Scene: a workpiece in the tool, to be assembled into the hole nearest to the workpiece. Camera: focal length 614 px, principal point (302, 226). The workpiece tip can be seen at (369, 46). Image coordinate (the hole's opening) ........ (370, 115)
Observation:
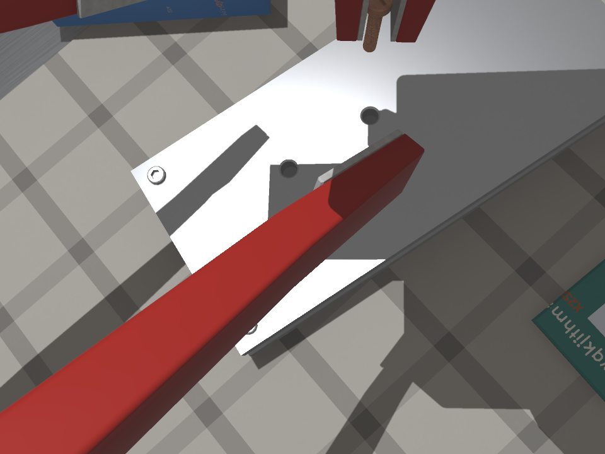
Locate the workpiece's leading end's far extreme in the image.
(369, 40)
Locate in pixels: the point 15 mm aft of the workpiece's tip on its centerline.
(377, 8)
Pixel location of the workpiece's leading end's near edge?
(369, 52)
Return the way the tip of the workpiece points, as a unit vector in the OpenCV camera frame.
[0.00, 0.22, 0.97]
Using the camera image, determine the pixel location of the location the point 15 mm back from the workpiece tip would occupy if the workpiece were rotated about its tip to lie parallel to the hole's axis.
(369, 8)
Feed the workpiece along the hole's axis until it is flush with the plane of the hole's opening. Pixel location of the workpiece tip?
(369, 100)
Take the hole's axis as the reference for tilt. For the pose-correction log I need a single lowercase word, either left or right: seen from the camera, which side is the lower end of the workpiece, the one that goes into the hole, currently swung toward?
left
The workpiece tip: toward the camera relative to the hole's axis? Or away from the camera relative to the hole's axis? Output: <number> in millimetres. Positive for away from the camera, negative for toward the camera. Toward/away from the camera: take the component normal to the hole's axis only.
+4
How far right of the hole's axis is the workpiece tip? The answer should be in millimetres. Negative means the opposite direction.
0
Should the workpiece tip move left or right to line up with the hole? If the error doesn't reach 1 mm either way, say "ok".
ok
